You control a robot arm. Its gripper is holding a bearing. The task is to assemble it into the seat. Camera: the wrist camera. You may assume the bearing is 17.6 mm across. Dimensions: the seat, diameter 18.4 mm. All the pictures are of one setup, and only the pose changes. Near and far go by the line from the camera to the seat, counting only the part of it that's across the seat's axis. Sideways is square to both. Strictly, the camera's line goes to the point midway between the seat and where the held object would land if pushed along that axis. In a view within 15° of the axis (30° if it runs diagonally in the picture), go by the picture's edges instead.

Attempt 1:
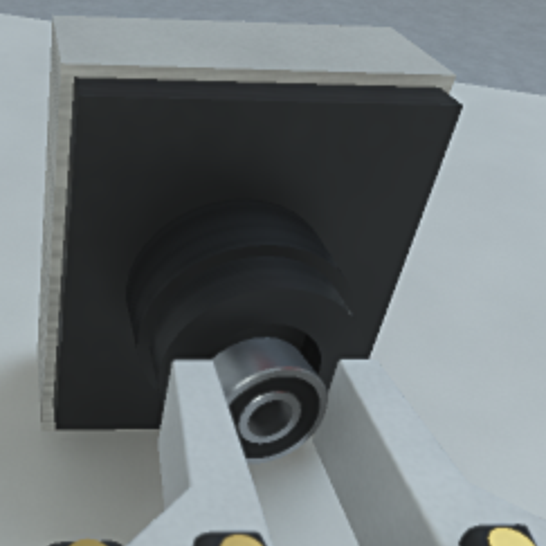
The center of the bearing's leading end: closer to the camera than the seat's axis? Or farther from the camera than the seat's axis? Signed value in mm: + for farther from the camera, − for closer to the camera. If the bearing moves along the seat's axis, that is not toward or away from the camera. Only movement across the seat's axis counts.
-1.6

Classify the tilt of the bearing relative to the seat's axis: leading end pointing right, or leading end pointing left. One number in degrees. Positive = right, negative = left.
-9.0

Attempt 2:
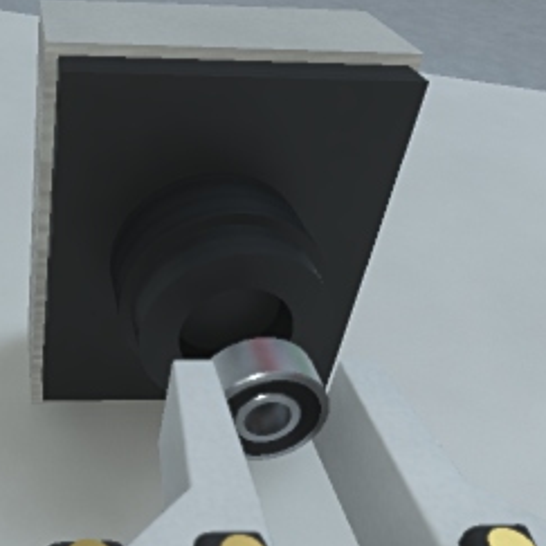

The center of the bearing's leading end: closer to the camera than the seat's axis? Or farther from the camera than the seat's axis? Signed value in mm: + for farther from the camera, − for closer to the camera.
0.2

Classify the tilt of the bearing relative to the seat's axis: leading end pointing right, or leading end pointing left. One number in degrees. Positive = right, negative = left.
-0.3

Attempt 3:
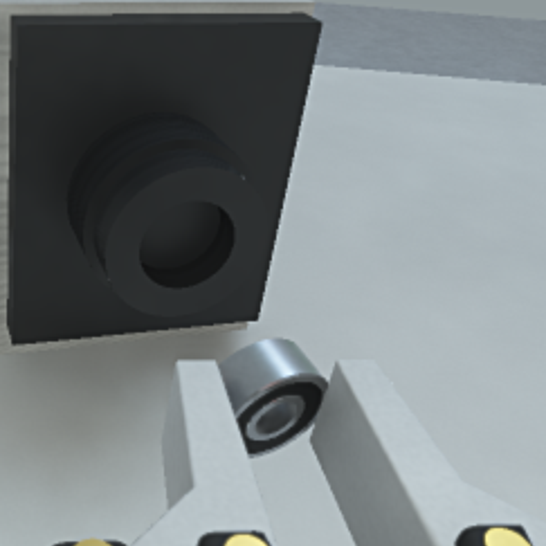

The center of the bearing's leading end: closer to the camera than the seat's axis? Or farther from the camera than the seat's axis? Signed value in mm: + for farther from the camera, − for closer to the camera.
1.2

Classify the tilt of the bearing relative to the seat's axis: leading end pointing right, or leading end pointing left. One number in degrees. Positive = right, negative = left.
-1.7

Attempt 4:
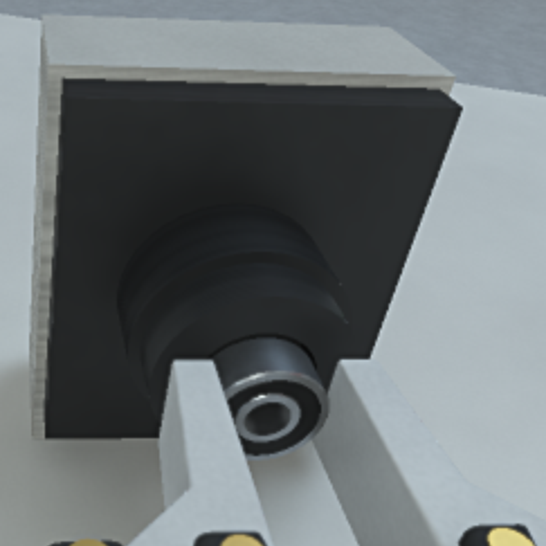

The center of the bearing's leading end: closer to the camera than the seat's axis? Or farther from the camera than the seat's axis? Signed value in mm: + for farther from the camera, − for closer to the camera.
0.2

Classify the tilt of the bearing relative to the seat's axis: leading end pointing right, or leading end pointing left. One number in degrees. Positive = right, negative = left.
0.0

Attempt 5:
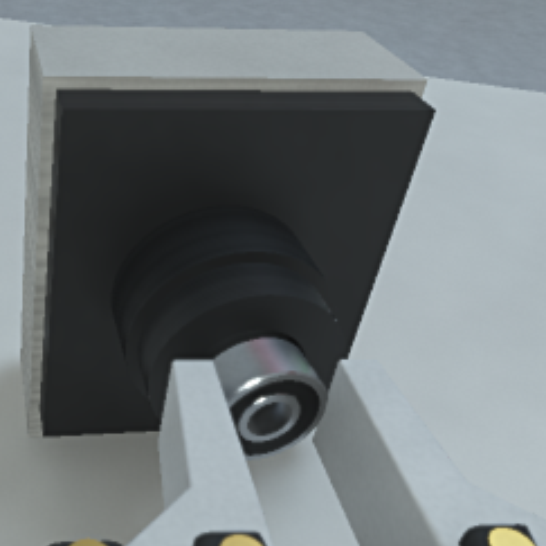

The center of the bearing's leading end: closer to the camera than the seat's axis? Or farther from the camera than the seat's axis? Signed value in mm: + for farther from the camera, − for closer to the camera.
-3.4

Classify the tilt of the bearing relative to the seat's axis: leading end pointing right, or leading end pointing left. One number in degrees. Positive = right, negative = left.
-4.8
